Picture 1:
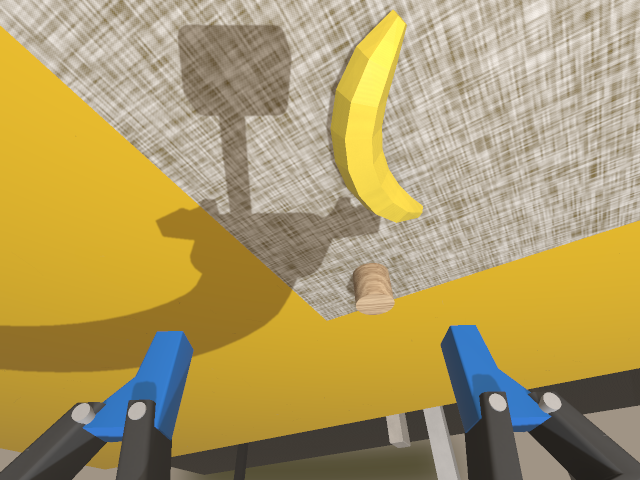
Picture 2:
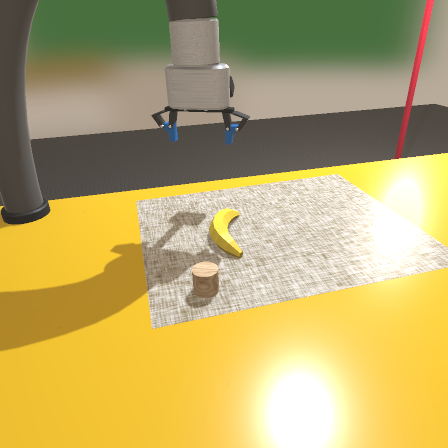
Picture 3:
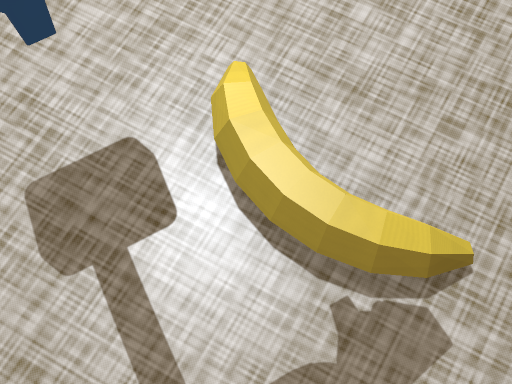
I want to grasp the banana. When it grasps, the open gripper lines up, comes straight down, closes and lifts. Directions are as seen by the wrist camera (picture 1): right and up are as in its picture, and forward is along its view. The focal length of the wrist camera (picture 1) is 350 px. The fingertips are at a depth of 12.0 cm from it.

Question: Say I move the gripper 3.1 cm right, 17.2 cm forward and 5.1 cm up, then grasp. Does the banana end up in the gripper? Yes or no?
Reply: No

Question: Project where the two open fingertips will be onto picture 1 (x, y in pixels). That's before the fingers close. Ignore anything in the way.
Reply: (303, 220) and (408, 218)

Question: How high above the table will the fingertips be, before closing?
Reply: 0.9 cm

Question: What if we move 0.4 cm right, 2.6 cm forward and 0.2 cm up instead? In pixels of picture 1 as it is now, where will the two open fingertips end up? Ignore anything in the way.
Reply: (221, 319) and (432, 314)

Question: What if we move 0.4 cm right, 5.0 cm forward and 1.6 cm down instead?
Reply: (235, 343) and (415, 339)

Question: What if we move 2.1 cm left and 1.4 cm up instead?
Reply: (126, 299) and (382, 294)

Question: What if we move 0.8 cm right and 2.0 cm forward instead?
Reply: (227, 326) and (446, 322)
